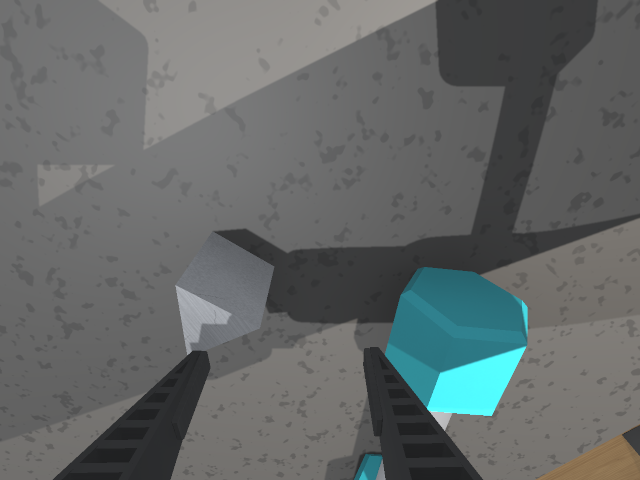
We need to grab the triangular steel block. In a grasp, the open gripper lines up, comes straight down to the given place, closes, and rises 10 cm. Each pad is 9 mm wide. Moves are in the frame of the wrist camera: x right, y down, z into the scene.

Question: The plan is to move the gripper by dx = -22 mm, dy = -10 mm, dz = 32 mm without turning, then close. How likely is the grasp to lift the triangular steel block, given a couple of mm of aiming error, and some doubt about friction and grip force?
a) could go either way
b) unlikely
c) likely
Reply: a

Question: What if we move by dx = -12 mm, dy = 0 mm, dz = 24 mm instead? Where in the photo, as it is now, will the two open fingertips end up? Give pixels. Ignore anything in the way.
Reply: (200, 339) and (329, 337)

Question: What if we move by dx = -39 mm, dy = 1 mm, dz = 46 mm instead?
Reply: (162, 328) and (274, 326)

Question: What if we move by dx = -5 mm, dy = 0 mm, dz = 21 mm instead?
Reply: (214, 341) and (346, 339)

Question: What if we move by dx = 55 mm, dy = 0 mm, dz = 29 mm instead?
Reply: (350, 336) and (475, 333)
